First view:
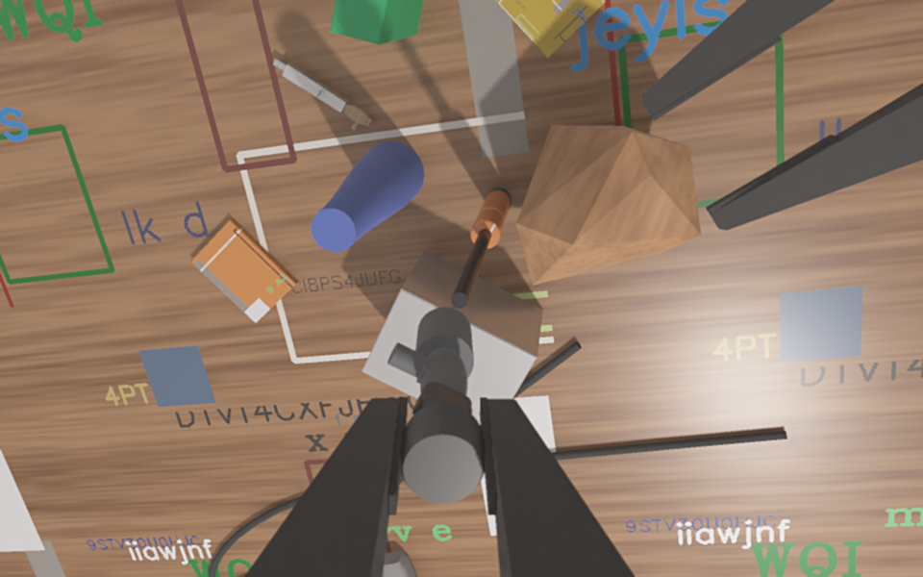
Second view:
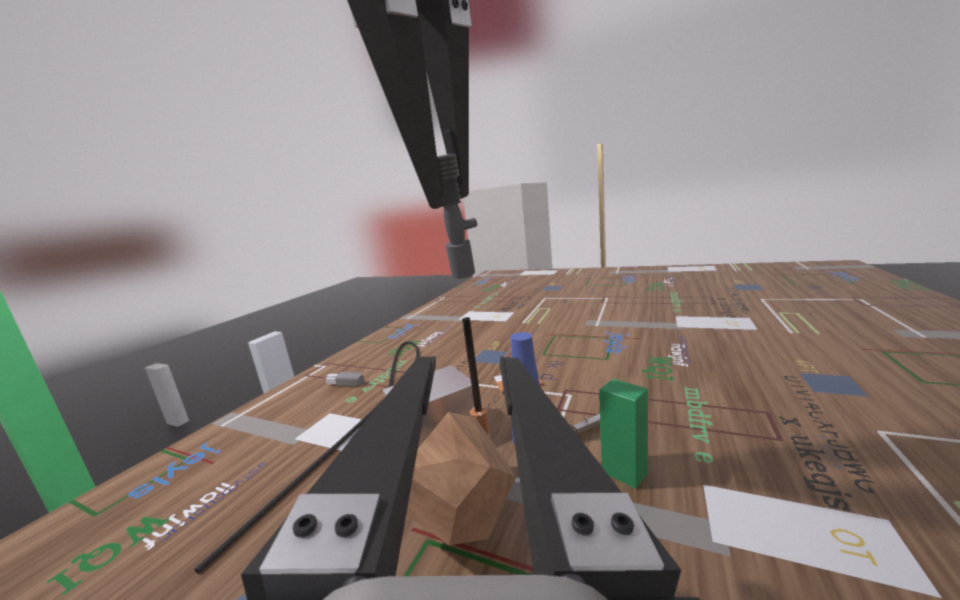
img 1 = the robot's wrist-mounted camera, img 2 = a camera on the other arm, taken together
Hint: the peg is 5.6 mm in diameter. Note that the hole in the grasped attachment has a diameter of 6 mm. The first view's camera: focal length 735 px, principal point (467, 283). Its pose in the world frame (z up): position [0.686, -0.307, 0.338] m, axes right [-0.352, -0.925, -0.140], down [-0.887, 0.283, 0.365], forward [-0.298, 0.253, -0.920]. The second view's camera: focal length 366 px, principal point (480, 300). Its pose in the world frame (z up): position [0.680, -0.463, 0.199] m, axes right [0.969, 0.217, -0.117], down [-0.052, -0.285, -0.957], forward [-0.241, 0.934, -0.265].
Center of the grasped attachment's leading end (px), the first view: (444, 332)
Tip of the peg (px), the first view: (459, 300)
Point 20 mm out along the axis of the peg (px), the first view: (449, 326)
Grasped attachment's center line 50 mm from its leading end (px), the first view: (443, 417)
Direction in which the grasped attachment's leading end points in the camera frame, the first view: [-0.03, -0.31, 0.95]
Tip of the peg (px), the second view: (466, 318)
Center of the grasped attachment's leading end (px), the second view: (463, 274)
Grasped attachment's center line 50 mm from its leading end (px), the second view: (448, 193)
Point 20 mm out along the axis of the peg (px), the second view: (462, 289)
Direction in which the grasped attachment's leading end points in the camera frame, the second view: [0.15, 0.89, 0.43]
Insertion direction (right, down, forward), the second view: [0.12, 0.96, 0.27]
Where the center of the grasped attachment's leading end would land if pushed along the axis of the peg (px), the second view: (469, 318)
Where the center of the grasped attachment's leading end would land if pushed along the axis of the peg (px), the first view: (460, 291)

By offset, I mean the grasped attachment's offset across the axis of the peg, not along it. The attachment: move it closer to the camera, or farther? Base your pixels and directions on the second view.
Farther

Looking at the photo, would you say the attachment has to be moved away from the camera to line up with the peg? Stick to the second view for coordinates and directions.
Yes

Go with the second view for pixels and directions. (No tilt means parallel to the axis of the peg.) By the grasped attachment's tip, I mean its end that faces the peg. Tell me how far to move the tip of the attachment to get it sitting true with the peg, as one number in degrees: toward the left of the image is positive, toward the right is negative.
3°

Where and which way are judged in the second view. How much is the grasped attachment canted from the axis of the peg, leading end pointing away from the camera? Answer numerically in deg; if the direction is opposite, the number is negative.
10

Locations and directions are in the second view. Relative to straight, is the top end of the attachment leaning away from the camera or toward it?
It leans 10 degrees toward the camera.

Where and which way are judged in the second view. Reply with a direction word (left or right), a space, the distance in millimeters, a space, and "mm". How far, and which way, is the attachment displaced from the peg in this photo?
right 2 mm

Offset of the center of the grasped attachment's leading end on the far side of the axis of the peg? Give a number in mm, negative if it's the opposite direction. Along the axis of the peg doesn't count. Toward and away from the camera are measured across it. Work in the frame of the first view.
-3
